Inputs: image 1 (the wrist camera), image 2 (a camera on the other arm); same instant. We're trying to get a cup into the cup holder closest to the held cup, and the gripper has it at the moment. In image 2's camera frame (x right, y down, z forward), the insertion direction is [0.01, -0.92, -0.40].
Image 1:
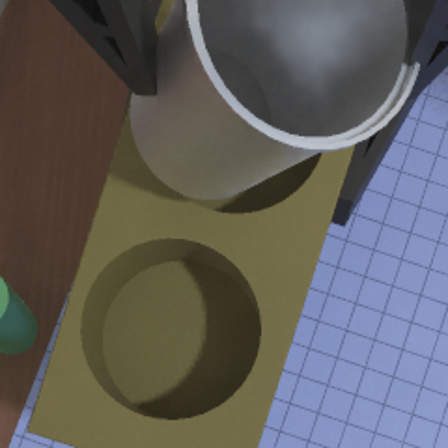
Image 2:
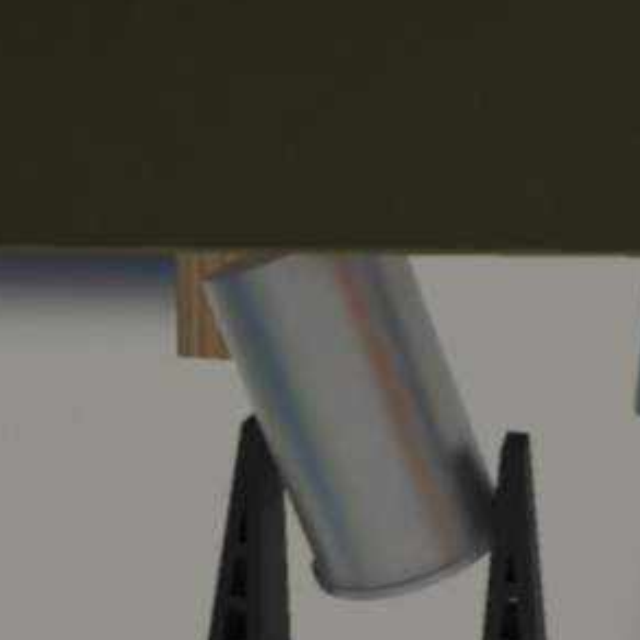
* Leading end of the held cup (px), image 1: (204, 122)
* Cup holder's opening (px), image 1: (236, 121)
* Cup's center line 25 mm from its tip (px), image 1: (235, 90)
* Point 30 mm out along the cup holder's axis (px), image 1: (230, 67)
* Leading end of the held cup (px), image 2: (293, 242)
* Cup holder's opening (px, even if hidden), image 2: (324, 182)
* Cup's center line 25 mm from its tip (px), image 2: (341, 364)
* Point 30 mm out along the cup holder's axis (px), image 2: (324, 351)
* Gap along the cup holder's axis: 11 mm
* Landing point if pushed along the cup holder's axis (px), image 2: (293, 180)
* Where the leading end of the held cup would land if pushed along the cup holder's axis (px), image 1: (208, 139)
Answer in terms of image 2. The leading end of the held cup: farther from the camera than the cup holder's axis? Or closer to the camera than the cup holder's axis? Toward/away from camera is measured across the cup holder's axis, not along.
Farther
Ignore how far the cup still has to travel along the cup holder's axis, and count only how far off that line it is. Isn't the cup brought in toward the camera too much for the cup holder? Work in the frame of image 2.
No
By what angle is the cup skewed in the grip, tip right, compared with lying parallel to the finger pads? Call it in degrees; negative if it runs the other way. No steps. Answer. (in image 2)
-20.9
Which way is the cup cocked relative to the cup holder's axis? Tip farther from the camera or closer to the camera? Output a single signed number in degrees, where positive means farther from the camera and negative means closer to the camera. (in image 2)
1.3
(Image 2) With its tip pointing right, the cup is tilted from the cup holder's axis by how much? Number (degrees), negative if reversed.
-21.6
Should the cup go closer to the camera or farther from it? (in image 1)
Farther
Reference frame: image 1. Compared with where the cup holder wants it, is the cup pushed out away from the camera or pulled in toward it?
Pulled in
